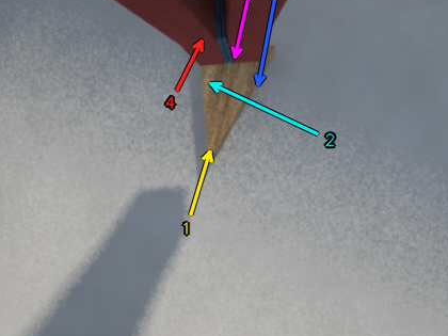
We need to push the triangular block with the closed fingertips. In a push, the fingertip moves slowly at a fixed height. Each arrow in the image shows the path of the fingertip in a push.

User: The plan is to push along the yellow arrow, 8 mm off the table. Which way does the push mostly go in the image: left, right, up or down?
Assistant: up

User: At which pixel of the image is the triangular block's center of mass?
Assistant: [228, 81]

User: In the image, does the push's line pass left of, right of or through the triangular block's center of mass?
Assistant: Through it

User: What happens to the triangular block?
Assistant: It slides along with almost no turn.
